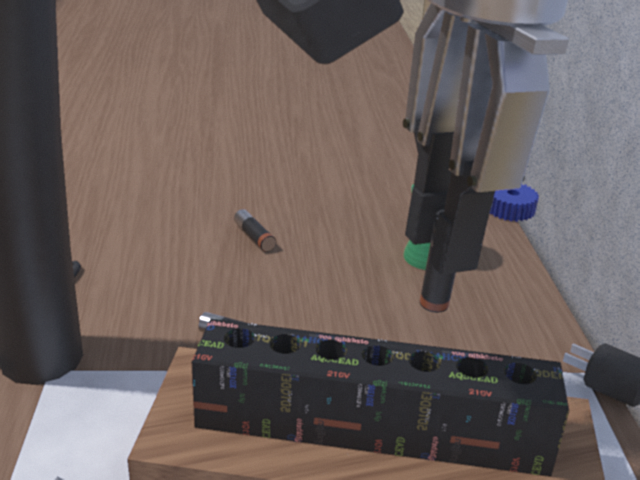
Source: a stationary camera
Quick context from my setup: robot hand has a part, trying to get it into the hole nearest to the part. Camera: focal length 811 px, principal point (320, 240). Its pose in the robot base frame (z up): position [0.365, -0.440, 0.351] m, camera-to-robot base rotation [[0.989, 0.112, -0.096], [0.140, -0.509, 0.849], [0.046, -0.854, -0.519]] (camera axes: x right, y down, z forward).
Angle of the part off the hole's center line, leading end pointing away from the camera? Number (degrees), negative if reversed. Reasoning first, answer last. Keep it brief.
Leading end at (434, 304)
10 mm back along its center line: (437, 287)
If it were straight, that would be at (436, 287)
The difference has a component of 0.4 px nearer to the camera
At about 1.17 px/mm, that's 0.4 / 1.17 = 0.3 mm
Its tail end leans asin(0.3 / 10) = 2° that way, so its leading end points further from the camera
So: 2
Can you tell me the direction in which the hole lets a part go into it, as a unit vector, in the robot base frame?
[0.00, 0.00, -1.00]
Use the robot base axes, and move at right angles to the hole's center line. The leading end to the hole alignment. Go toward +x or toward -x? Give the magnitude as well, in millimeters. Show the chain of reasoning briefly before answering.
Move to the right ≈ -0.5 mm, along [1.00, -0.06, 0.00]
Move further from the camera ≈ -0.3 mm, along [0.06, 1.00, 0.00]
x: -0.5 × 1.0 + -0.3 × 0.06 = -0.5 mm
So: 0.5 mm -x
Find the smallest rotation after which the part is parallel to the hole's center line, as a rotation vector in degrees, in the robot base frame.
[-2, -2, 0]
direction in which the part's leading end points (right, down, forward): [-0.08, 0.83, 0.55]
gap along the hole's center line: 35.5 mm
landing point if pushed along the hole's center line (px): (425, 361)
